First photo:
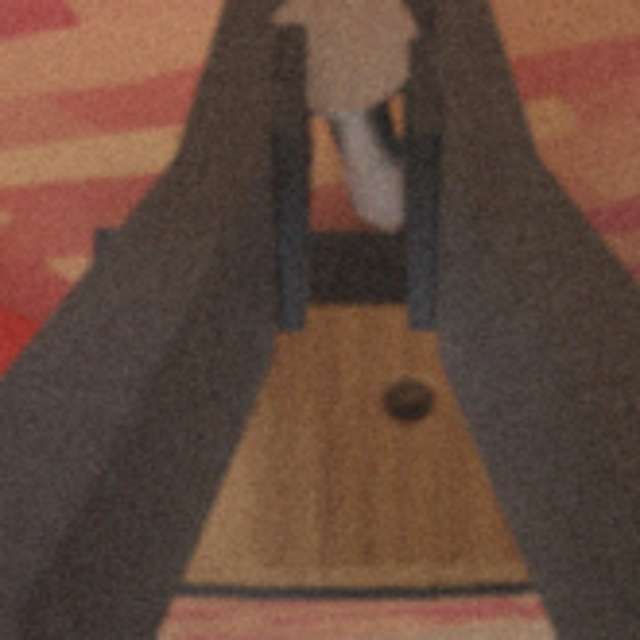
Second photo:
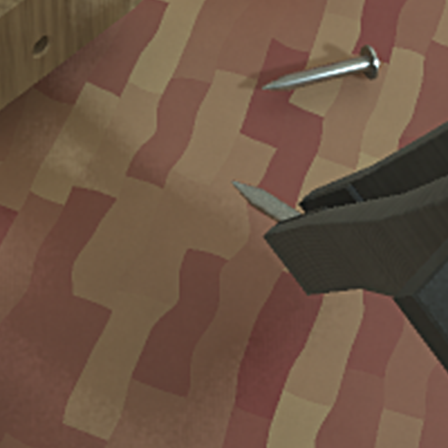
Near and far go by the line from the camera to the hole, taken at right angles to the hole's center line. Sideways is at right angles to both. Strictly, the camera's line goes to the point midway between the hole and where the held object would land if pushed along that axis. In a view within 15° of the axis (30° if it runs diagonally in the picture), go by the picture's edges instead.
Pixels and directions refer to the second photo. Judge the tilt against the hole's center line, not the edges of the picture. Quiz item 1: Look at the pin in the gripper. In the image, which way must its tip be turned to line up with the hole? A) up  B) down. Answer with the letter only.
A
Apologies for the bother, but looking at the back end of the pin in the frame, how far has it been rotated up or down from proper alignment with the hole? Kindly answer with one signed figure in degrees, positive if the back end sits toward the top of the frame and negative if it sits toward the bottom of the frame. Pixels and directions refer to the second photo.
+4.9°
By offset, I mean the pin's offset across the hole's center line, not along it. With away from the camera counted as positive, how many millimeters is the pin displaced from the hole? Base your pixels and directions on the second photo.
-3.5 mm
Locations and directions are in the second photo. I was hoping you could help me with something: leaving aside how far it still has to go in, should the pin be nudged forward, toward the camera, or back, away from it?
back
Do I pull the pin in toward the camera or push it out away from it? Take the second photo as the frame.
Push it out away from the camera, 3.5 mm.
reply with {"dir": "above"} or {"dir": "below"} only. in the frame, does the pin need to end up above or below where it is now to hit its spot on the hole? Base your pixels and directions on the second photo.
{"dir": "below"}
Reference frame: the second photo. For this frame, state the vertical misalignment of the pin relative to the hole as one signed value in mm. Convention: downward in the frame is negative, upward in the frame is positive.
+2.9 mm
